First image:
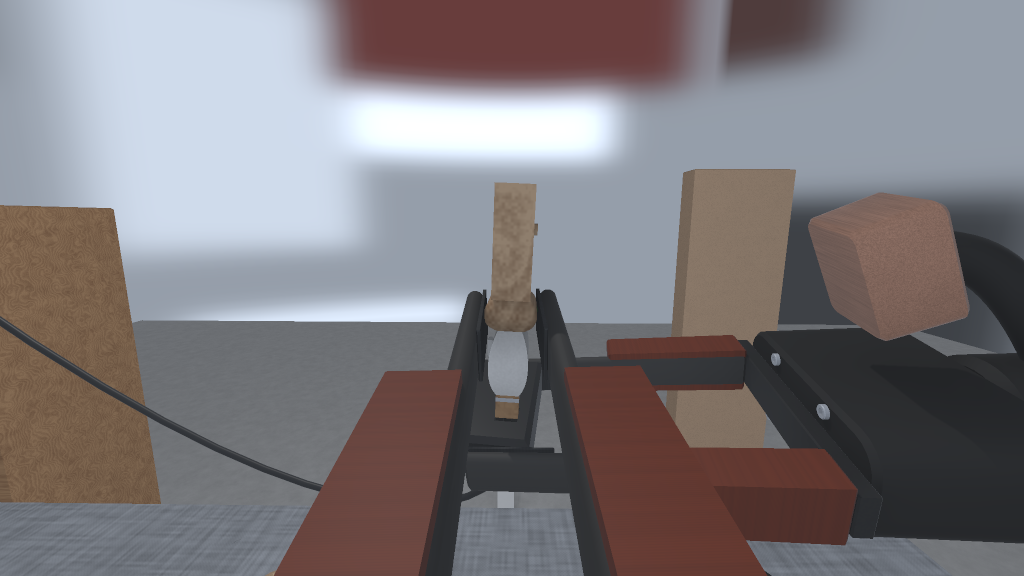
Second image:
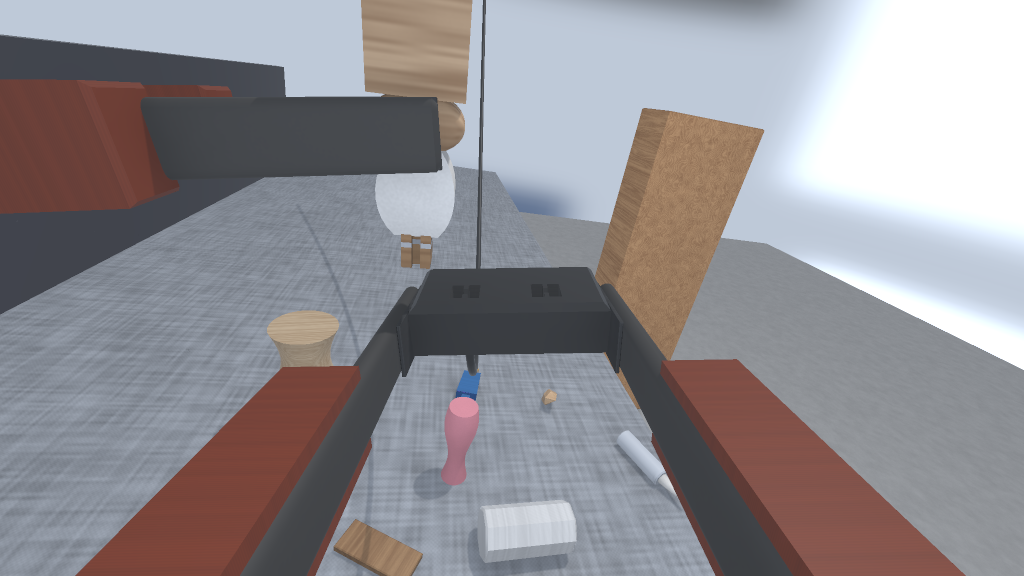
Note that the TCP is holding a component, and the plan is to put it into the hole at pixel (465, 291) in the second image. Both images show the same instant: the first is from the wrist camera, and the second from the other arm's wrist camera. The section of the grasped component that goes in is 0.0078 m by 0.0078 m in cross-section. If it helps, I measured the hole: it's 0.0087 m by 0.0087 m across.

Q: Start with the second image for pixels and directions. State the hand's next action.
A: Swing the component's back end 7° left and 4° away from the camera, pivoting on its tip. Roll it 5° clockwise, as seen from its back end. Shift the component 0.0131 m right. Then slide it straight in.
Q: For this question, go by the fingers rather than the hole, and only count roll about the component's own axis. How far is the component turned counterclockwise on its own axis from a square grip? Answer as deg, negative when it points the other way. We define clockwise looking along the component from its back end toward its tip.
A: -4
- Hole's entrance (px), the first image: [507, 414]
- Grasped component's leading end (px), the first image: [507, 412]
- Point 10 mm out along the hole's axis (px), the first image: [506, 392]
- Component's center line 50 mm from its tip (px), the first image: [513, 271]
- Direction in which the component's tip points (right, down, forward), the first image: [-0.04, 0.97, 0.22]
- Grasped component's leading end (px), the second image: [417, 262]
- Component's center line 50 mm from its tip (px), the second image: [419, 62]
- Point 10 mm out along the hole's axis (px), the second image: [463, 260]
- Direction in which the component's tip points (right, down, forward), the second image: [-0.12, 0.88, 0.47]
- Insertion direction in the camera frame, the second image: [0.01, 0.90, 0.43]
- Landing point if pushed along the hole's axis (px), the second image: [421, 295]
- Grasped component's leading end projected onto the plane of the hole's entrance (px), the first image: [507, 437]
